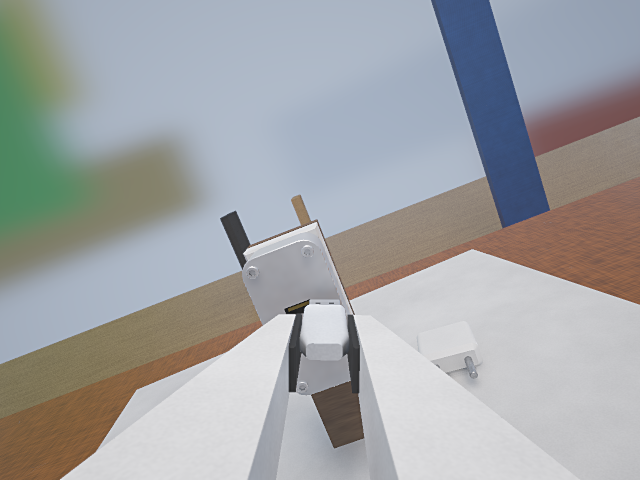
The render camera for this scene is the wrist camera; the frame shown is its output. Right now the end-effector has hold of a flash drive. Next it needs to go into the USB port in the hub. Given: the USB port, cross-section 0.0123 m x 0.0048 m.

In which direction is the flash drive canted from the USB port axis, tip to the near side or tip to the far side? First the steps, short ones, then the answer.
If it were straight, the flash drive would be seen about 20° from end-on
It's seen about 16° from end-on
Its tail end leans 20 - 16 = 4° to the near side, so its tip points to the far side
So: far side

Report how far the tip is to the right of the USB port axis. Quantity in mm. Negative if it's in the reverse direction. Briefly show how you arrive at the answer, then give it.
Tip at (324, 304), USB port at (299, 308)
Gap along the axis ≈ 8.8 mm
Pushed straight in, it lands at (324, 297)
Its miss has a component of 24.3 px right
Scale that way ≈ 2.36 px/mm
Offset = 24.3 / 2.36 = 10.3 mm
So: 10.3

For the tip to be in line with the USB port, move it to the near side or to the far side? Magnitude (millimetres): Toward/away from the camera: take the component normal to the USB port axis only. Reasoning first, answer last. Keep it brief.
Tip at (324, 304), USB port at (299, 308)
Gap along the axis ≈ 8.8 mm
Pushed straight in, it lands at (324, 297)
Its miss has a component of 13.0 px to the near side
Scale that way ≈ 2.25 px/mm
Offset = 13.0 / 2.25 = 5.8 mm
So: far side, 5.8 mm

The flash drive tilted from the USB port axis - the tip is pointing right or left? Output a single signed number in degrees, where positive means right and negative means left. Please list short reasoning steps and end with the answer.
Tip at (324, 304)
30 mm back along its center line: (324, 330)
If it were straight, that would be at (325, 335)
The difference has a component of 1.1 px left
At about 3.03 px/mm, that's 1.1 / 3.03 = 0.4 mm
Its tail end leans asin(0.4 / 30) = 1° that way, so its tip points right
So: 1

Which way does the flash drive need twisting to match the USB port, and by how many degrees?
Counterclockwise, 22°

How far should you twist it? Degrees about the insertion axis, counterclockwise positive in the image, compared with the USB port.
+22
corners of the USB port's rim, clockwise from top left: (283, 308), (310, 298), (314, 308), (288, 318)
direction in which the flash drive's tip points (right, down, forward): [0.01, -0.13, 0.99]
